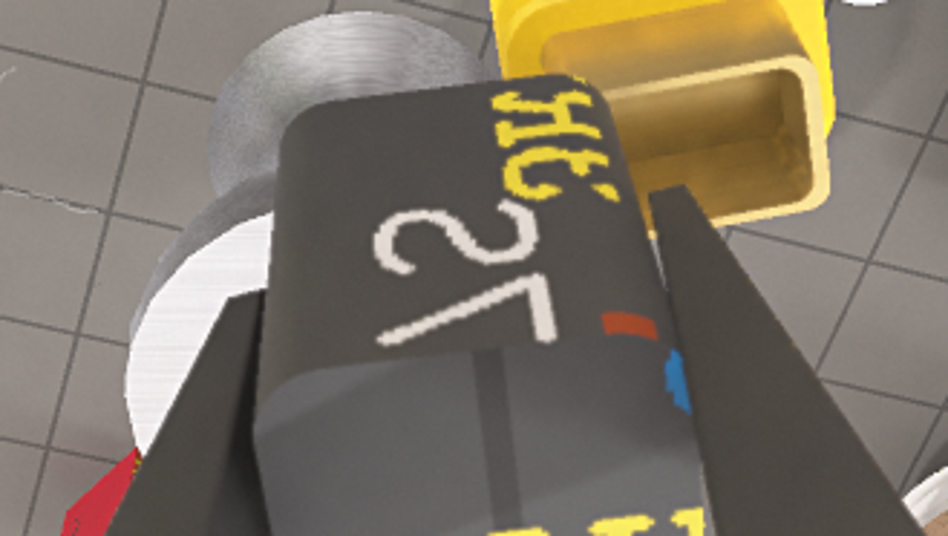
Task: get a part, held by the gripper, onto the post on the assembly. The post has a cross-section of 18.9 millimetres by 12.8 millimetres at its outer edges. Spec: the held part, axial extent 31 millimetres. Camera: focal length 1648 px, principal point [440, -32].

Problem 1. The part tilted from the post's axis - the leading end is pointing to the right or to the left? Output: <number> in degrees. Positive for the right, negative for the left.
-0.8
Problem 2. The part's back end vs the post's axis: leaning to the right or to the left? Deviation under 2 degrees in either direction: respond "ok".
ok
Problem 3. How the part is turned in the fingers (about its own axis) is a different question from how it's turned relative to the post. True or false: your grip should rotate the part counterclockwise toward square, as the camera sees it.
True
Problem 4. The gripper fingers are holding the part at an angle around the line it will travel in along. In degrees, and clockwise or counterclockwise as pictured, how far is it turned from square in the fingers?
10.1 degrees, clockwise
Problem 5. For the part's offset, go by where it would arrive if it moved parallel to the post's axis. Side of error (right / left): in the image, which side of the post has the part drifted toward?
Left
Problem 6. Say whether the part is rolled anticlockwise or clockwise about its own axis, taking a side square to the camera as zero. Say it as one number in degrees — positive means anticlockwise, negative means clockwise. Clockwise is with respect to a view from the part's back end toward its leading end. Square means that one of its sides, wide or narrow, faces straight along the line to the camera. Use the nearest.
+1.1
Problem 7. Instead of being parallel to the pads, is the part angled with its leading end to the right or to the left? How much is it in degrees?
3.3 degrees left
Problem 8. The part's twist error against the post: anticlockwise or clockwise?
The twist error is clockwise.
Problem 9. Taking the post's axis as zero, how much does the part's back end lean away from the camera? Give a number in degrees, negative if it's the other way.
-0.8
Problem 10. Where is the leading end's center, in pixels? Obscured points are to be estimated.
[453, 194]
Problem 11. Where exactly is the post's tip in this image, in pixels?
[693, 154]
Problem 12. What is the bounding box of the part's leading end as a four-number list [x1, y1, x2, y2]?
[270, 64, 625, 316]
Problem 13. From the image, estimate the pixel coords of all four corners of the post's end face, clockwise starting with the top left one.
[549, 101], [815, 51], [833, 205], [578, 252]
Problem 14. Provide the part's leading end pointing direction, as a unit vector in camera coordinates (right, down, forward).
[-0.05, -0.39, 0.92]
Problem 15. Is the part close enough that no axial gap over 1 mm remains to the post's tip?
yes
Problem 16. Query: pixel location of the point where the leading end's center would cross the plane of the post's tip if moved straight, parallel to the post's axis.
[452, 191]
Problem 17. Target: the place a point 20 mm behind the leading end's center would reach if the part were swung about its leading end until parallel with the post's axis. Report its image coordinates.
[467, 368]
